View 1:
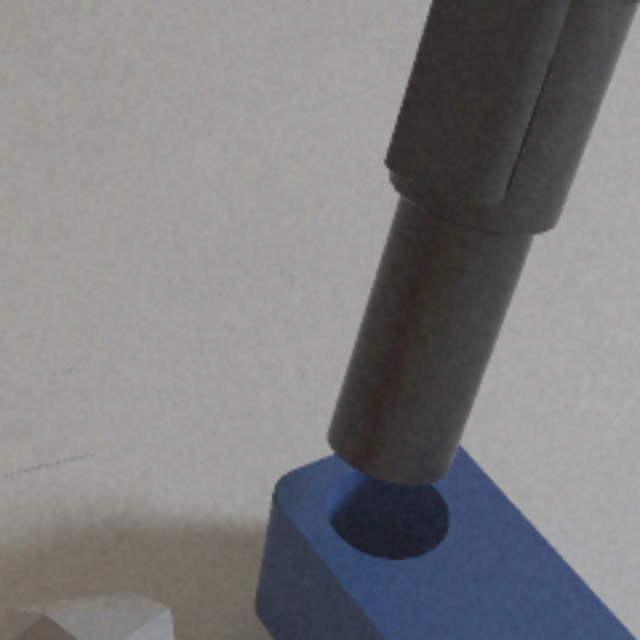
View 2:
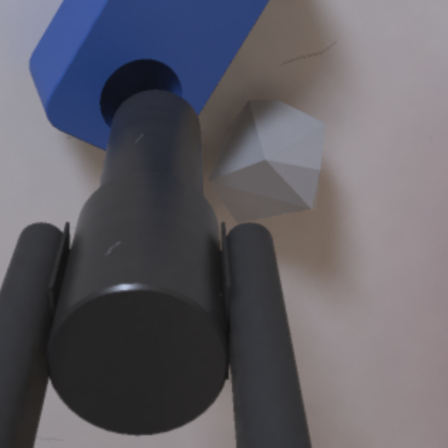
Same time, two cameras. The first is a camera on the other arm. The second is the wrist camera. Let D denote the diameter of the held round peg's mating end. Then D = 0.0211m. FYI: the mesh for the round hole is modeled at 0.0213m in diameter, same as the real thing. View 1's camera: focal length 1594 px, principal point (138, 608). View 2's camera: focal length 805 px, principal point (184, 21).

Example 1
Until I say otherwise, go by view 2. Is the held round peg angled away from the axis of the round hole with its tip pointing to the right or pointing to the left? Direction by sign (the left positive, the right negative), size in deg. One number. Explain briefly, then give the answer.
Tip at (156, 131)
50 mm back along its center line: (146, 253)
If it were straight, that would be at (232, 247)
The difference has a component of 83.6 px to the left
At about 5.47 px/mm, that's 83.6 / 5.47 = 15.3 mm
Its rear end leans asin(15.3 / 50) = 18° that way, so its tip points to the right
So: -18
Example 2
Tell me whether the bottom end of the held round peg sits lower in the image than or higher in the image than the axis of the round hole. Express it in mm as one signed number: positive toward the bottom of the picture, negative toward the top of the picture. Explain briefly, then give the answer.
Tip at (156, 131), round hole at (141, 99)
Gap along the axis ≈ 13.9 mm
Pushed straight in, it lands at (141, 108)
Its miss has a component of 9.5 px toward the bottom of the picture
Scale that way ≈ 3.7 px/mm
Offset = 9.5 / 3.7 = 2.6 mm
So: 2.6
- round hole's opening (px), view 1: (388, 512)
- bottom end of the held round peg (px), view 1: (388, 449)
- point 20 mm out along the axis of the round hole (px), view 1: (409, 430)
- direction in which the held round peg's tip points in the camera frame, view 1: [-0.19, 0.79, 0.58]
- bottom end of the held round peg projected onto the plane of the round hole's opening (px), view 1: (374, 505)
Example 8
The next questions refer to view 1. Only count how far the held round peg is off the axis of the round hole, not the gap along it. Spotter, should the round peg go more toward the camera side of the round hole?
Yes
